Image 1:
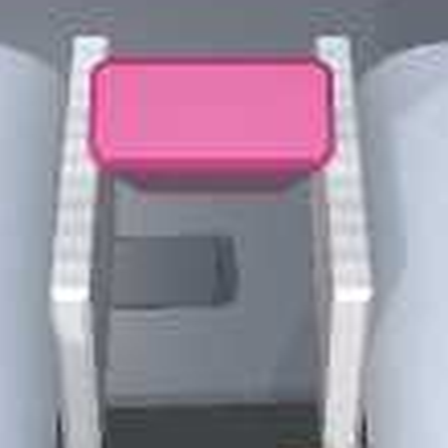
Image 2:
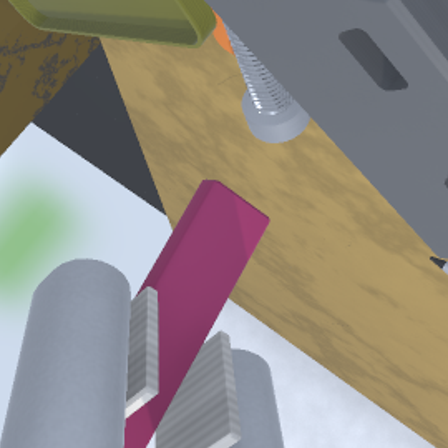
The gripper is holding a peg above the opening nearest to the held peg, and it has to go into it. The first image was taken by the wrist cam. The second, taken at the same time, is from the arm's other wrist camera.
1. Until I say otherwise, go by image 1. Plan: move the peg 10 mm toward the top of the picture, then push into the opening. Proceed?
Not yet. That move goes the wrong way. Swing the peg's tail end 8 degrees to the right, pivoting on its tip. Shift the peg 10 mm toward the bottom of the picture. Then push it straight in.
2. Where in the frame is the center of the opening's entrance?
(166, 271)
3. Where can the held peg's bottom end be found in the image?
(211, 157)
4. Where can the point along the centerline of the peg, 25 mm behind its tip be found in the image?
(211, 140)
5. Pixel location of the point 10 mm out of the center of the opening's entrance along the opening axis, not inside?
(178, 272)
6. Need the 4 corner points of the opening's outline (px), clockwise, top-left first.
(94, 236), (236, 233), (238, 306), (94, 310)
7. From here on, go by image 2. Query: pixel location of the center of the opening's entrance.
(372, 60)
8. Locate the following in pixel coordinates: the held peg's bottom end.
(237, 198)
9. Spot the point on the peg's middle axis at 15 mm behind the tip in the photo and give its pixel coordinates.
(196, 271)
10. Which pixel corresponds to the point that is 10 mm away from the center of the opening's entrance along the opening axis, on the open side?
(342, 102)
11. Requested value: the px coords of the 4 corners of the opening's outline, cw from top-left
(334, 34), (361, 26), (412, 88), (383, 91)
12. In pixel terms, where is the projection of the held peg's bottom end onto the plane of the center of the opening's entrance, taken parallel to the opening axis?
(337, 67)
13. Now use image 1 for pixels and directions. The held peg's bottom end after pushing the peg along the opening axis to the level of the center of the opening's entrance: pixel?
(167, 174)
